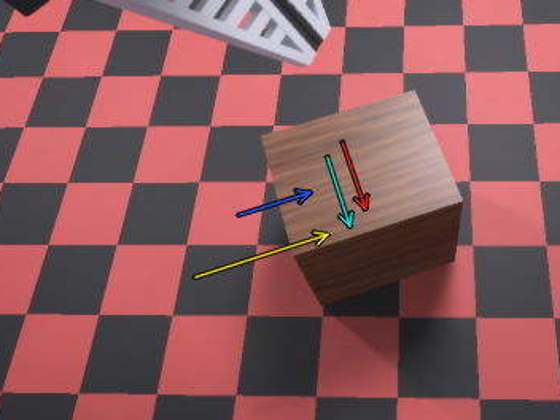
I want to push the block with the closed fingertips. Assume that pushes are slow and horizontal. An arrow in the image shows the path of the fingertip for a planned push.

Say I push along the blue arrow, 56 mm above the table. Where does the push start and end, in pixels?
From (238, 215) to (309, 192)

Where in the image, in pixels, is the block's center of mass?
(365, 203)

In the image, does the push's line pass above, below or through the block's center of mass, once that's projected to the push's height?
Through it

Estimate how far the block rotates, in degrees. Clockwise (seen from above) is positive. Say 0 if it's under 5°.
0
